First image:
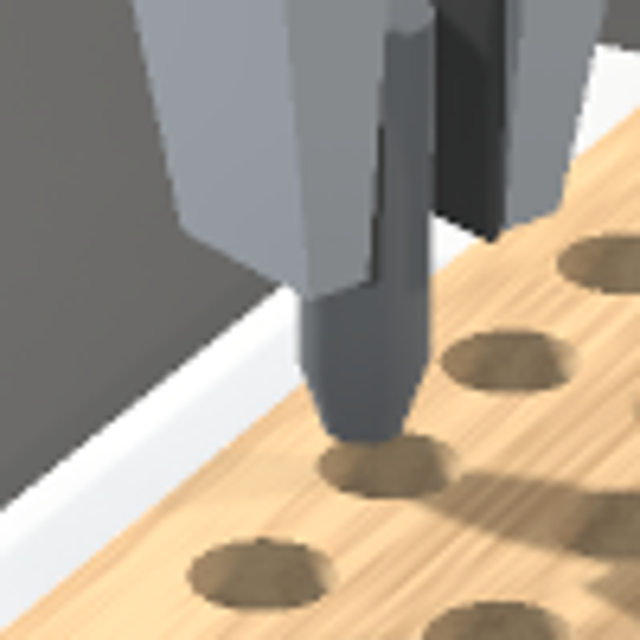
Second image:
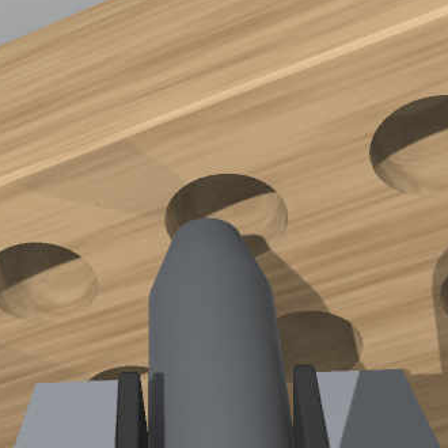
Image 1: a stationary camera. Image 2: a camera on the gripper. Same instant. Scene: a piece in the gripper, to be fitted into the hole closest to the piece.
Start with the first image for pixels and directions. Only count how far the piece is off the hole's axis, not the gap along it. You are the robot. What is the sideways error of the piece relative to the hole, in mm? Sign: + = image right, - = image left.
-2 mm
